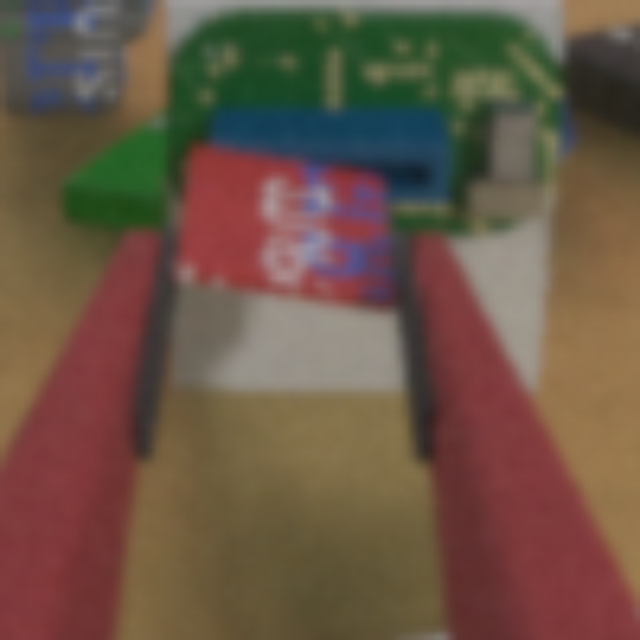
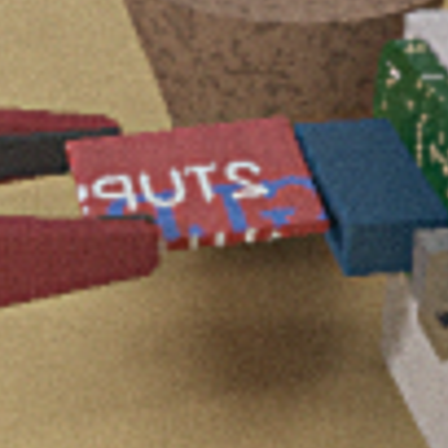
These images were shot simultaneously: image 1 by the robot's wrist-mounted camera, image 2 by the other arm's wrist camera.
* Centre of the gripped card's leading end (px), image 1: [286, 167]
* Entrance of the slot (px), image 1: [330, 176]
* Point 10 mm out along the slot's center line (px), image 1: [332, 206]
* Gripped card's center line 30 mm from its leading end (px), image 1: [285, 281]
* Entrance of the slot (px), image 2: [318, 197]
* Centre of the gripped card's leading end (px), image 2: [306, 171]
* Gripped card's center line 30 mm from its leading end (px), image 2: [93, 197]
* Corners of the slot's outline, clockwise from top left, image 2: [296, 144], [342, 230], [341, 254], [295, 167]
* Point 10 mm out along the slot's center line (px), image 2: [246, 202]
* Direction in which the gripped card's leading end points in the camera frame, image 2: [0.98, -0.11, 0.18]
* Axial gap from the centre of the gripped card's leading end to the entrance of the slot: 0.3 mm
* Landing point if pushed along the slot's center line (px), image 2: [308, 171]
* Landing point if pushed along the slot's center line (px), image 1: [286, 167]
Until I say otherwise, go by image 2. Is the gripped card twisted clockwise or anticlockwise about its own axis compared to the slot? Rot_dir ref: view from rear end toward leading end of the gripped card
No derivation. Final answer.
Clockwise
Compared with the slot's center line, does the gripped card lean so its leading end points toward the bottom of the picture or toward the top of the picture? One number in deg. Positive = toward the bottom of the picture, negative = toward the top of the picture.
-3
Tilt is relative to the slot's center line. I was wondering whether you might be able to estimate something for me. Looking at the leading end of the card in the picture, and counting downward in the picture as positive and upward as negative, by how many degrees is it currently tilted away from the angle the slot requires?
-3°
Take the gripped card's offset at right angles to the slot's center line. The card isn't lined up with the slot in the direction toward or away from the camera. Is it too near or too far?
Too far
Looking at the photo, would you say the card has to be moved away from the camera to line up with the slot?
No
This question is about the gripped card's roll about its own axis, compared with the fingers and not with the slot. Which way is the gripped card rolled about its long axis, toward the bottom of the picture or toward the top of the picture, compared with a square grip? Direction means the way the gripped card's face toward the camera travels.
Down
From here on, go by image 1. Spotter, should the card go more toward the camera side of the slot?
No
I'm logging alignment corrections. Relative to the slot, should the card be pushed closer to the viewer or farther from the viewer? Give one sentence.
It should be pushed farther from the viewer.
